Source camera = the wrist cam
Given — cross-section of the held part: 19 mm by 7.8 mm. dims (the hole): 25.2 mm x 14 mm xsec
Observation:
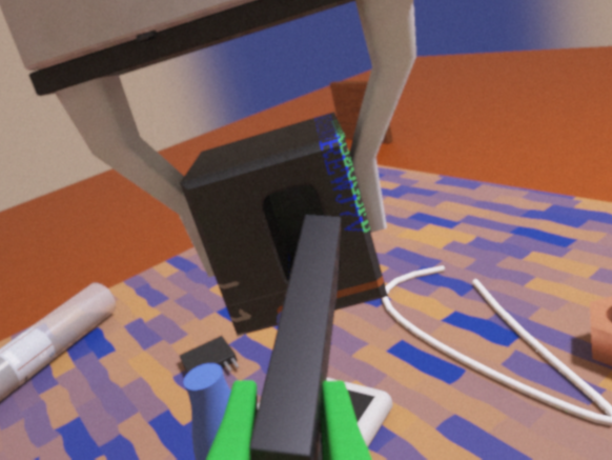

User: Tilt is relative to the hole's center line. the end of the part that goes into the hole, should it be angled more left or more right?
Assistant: left

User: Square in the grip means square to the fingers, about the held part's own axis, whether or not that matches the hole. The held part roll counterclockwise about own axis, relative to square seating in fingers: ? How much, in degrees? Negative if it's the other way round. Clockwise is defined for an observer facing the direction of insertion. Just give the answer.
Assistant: 0

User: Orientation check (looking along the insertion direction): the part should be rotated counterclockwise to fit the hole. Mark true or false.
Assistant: True

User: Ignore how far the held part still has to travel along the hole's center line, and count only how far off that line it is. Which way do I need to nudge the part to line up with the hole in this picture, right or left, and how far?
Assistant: Left, 4.5 mm

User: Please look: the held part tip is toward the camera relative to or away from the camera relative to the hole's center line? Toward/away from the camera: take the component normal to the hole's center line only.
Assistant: toward

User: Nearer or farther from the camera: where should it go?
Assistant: farther

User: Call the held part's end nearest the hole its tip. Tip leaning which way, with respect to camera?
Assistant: Toward the camera.
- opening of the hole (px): x=300, y=236
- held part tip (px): x=321, y=253
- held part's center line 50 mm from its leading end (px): x=291, y=433
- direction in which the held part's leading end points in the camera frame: [0.14, -0.46, 0.88]
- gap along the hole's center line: 13.6 mm
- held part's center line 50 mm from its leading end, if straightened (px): x=338, y=391
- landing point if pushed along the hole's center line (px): x=319, y=231
